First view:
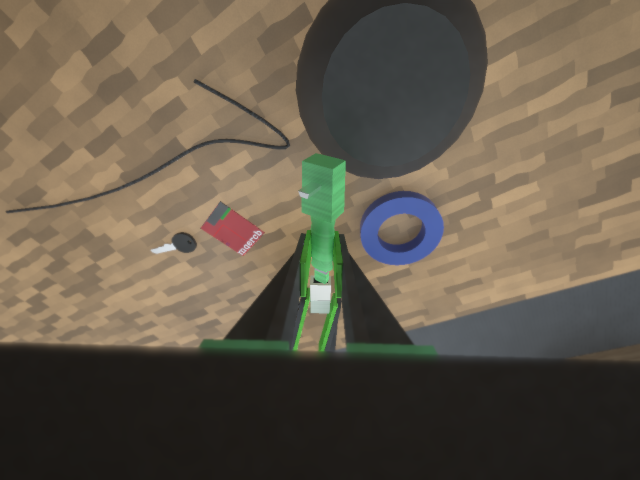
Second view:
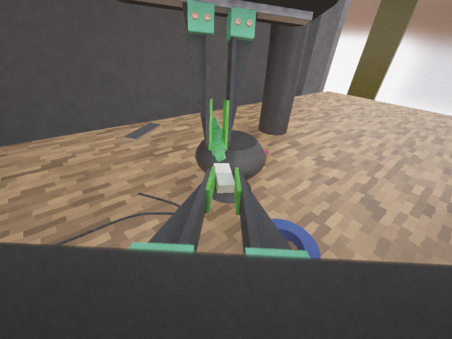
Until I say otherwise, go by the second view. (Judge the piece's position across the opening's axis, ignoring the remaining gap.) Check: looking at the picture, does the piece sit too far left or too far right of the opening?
Too far right

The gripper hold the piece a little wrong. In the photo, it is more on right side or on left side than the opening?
Right side

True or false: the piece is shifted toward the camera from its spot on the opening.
True
